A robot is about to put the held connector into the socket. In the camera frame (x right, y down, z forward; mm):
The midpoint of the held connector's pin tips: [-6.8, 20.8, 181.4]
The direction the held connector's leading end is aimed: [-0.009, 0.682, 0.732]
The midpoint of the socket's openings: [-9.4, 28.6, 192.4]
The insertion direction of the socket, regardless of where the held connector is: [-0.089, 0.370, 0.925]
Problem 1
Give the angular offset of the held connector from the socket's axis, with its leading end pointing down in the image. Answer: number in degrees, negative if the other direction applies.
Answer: 21
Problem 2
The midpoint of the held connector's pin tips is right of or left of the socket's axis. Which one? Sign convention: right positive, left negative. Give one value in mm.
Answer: 1
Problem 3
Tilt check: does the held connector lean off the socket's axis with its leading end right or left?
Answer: Right
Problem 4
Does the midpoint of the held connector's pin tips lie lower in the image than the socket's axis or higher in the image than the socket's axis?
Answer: Higher
